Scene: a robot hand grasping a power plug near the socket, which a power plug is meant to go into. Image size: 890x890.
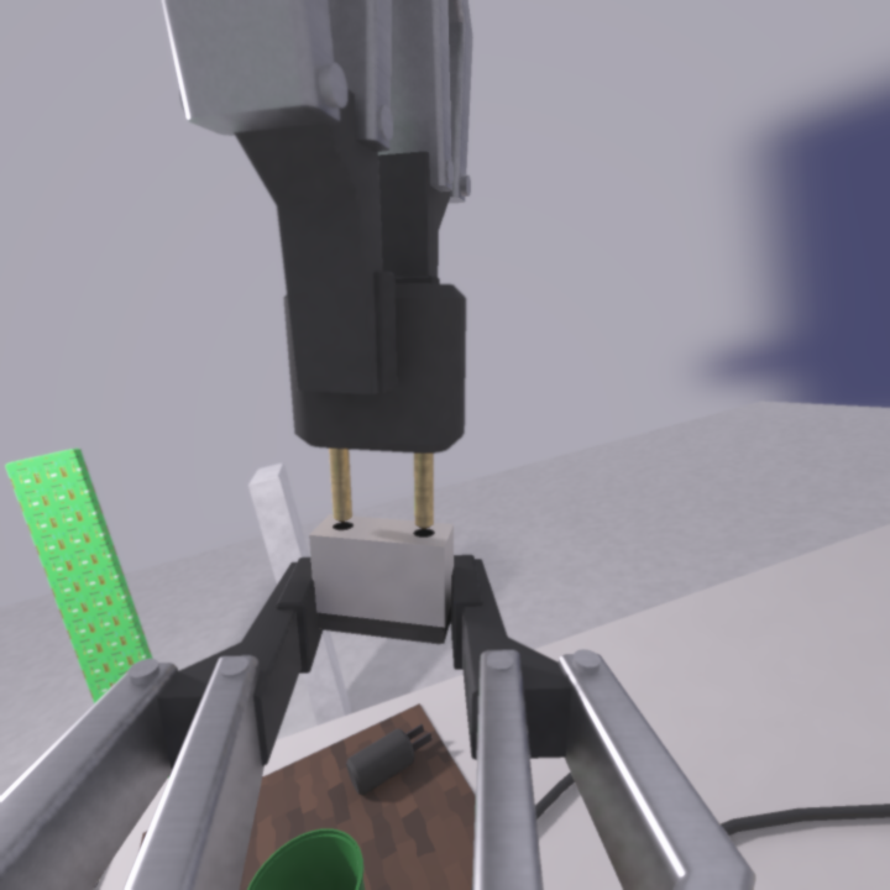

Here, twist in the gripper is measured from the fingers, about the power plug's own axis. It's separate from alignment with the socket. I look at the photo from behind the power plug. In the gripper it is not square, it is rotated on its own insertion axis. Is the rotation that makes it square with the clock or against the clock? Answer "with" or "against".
with
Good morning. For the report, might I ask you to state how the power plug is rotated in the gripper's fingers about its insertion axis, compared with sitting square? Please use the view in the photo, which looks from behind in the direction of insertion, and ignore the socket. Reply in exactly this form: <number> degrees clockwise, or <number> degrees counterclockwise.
6 degrees counterclockwise
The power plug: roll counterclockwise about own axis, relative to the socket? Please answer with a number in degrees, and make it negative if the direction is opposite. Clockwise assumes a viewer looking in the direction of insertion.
0
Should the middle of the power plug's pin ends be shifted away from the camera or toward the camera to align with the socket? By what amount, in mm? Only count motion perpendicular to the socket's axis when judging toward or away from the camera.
0 mm
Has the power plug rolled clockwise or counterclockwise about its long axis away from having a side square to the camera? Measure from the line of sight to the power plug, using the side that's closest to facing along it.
clockwise
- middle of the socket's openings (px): (383, 529)
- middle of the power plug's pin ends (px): (383, 521)
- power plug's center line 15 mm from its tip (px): (381, 458)
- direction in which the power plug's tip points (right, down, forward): [0.00, 0.96, 0.28]
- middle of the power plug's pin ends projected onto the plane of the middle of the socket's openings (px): (383, 529)
